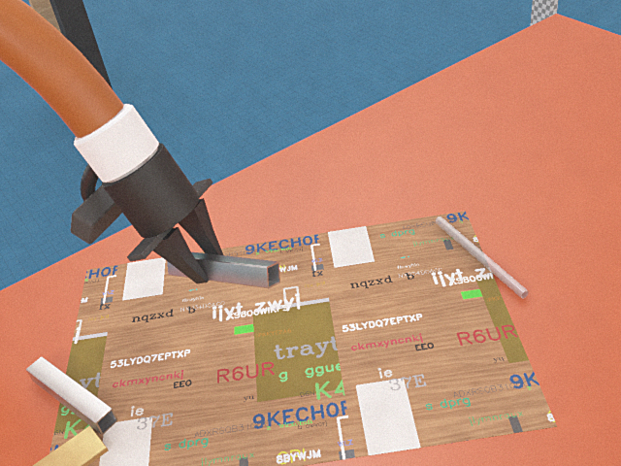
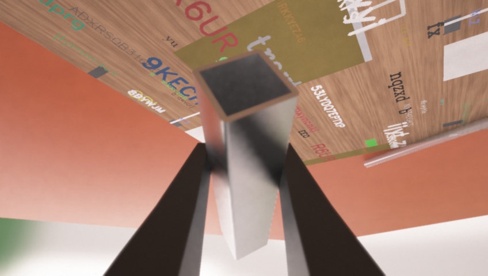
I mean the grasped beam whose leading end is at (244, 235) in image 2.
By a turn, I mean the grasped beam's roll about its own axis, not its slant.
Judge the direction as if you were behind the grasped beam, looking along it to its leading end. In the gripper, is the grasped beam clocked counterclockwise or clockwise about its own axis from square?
Counterclockwise

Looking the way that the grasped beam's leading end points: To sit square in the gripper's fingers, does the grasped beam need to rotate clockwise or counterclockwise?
Clockwise

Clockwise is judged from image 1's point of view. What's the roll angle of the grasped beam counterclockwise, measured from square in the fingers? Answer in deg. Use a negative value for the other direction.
-27

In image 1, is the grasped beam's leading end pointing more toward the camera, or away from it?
Toward
